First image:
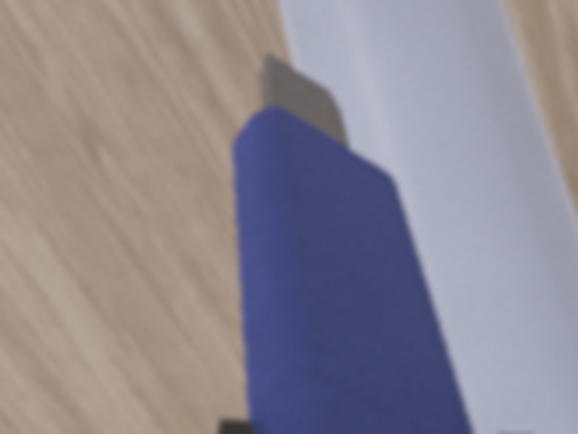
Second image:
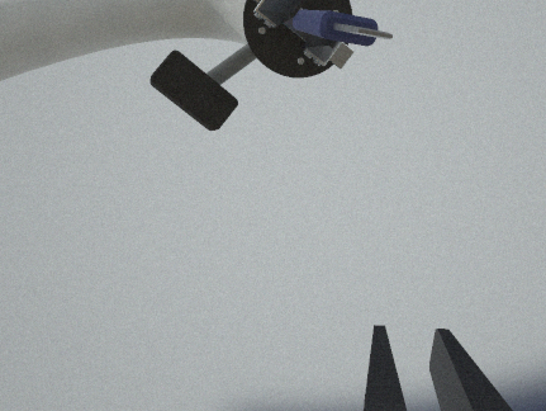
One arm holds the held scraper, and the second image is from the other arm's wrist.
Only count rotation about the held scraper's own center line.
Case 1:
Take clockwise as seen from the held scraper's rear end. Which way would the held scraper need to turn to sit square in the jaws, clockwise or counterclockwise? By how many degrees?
28° counterclockwise
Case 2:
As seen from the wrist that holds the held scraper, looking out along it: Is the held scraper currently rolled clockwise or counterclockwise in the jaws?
clockwise
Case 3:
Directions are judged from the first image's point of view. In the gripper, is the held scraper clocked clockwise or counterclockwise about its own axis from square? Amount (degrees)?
28° clockwise
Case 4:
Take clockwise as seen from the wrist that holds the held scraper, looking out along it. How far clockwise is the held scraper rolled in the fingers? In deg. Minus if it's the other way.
28
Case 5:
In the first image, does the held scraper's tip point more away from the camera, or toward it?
away
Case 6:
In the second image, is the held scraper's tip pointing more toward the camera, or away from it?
toward
